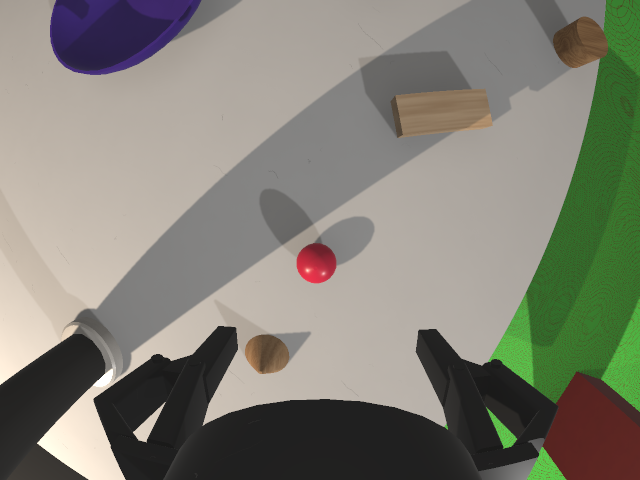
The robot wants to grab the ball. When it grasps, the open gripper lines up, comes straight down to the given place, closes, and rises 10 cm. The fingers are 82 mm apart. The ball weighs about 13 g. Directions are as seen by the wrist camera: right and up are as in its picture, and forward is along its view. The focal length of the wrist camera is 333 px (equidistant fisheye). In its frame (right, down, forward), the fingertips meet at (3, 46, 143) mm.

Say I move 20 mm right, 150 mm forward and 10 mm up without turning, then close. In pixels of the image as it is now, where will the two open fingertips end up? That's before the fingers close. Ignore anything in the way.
(300, 280) and (391, 280)

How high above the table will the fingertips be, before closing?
14 mm

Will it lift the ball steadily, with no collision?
No
